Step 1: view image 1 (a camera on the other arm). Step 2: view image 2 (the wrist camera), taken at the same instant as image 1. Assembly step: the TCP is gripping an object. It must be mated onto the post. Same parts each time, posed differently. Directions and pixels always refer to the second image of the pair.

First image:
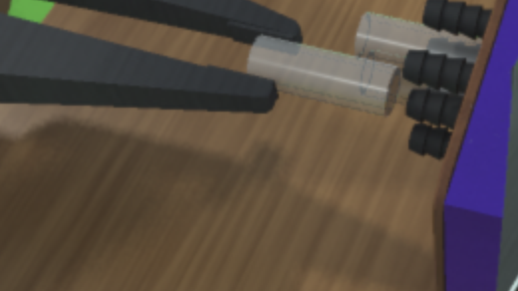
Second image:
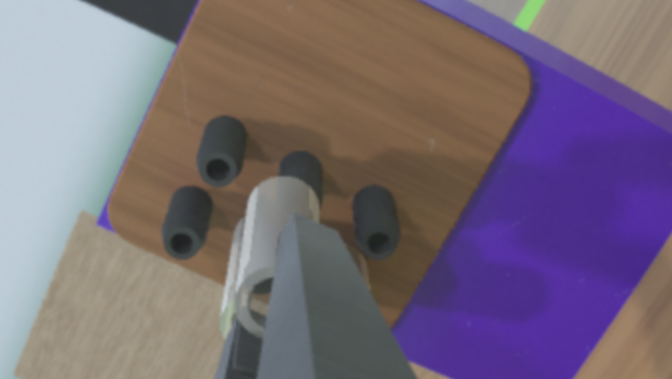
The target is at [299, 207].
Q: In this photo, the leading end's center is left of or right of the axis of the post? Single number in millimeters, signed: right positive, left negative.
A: -3
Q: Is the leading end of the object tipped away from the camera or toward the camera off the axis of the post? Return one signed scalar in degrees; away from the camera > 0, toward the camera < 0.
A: 0
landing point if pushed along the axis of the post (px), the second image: [283, 200]
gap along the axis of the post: 5 mm

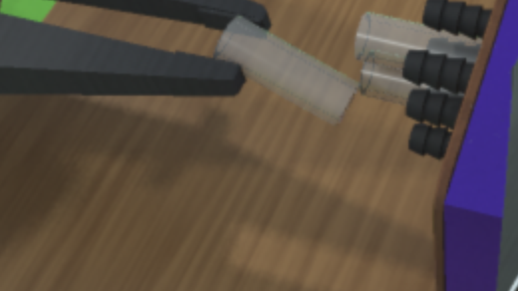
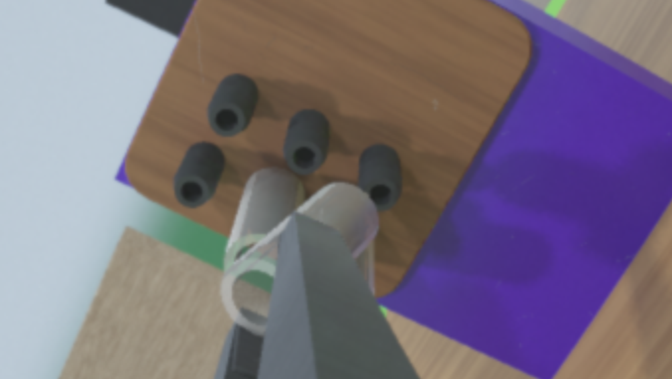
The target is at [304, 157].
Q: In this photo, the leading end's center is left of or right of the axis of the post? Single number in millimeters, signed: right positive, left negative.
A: 10
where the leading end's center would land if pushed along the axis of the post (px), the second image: [346, 182]
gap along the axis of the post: 20 mm

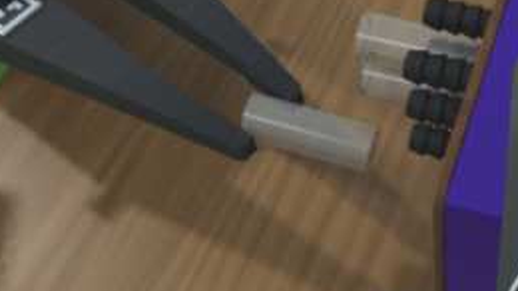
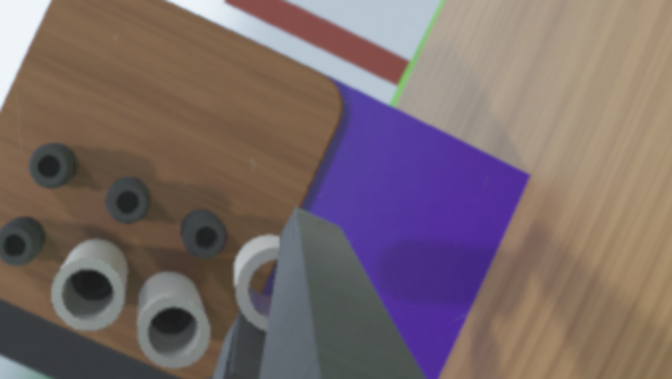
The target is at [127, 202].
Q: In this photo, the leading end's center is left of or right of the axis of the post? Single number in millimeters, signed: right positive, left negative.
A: 31
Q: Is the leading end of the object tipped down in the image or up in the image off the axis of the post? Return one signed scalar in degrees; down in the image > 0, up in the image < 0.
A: 2
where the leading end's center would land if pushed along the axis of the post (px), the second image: [262, 263]
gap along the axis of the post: 14 mm
